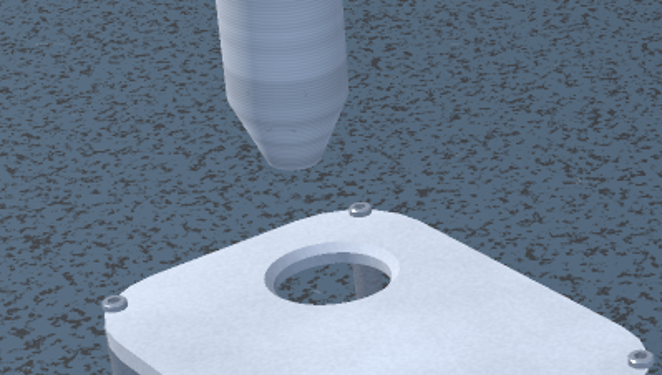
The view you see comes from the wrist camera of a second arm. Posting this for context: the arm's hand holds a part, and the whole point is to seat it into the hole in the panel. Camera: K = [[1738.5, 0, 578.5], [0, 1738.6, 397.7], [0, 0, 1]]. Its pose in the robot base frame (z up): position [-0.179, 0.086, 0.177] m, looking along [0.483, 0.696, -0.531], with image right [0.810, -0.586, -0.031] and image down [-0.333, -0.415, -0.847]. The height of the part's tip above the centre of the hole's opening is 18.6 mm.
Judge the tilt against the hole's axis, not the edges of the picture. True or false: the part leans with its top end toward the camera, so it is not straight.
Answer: True
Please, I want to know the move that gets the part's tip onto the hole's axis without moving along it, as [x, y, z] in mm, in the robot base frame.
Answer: [0.6, -7.8, 0.0]
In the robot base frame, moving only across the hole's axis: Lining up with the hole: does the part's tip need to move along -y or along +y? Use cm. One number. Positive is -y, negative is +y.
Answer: 0.78
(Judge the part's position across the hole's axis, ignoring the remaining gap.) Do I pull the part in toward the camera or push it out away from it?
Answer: Pull it in toward the camera, 6.7 mm.
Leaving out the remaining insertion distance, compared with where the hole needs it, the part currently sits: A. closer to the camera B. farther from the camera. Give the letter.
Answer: B
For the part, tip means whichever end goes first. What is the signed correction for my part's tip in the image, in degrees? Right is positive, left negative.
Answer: 2°
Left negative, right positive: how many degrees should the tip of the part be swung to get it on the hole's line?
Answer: 2°
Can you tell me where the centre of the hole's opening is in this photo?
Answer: (332, 272)
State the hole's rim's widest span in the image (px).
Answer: 118 px
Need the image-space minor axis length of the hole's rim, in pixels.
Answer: 54 px
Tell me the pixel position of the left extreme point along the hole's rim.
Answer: (272, 278)
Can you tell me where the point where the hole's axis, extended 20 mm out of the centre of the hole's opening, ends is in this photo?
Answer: (319, 164)
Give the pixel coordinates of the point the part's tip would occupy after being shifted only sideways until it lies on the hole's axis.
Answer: (320, 171)
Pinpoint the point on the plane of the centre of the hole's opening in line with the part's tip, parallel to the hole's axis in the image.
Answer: (307, 256)
